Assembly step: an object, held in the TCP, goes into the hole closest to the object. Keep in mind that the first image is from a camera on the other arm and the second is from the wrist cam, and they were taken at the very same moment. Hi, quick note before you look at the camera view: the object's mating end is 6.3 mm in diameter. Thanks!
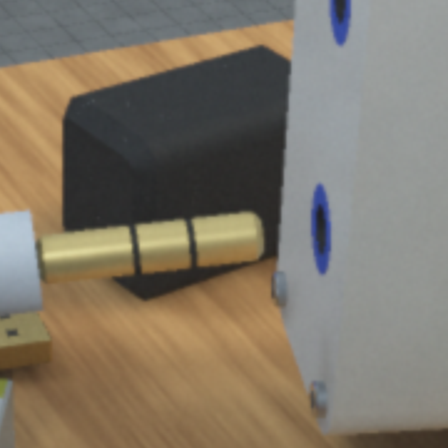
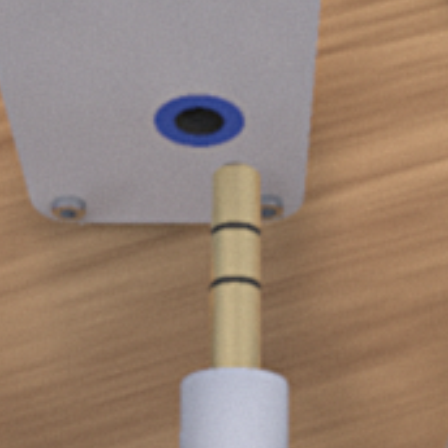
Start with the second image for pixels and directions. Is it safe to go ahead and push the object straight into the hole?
No. Swing the object's rear end 5.4° nearer to the camera, pivoting on its tip. Move the object 0.49 cm to the left and 0.23 cm further from the camera. Then push it straight in.
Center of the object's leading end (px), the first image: (261, 235)
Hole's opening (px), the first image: (321, 229)
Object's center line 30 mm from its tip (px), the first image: (36, 260)
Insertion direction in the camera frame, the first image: [0.98, -0.07, 0.18]
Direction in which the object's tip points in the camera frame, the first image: [0.99, -0.13, 0.10]
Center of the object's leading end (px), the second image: (236, 170)
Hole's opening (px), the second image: (199, 121)
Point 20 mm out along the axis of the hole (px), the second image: (199, 248)
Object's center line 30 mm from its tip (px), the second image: (234, 384)
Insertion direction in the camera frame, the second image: [-0.03, -0.91, 0.41]
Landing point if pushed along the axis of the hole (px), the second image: (235, 111)
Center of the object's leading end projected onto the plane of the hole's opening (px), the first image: (329, 232)
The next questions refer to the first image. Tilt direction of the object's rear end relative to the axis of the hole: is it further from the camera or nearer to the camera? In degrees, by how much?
Further, 3.6°
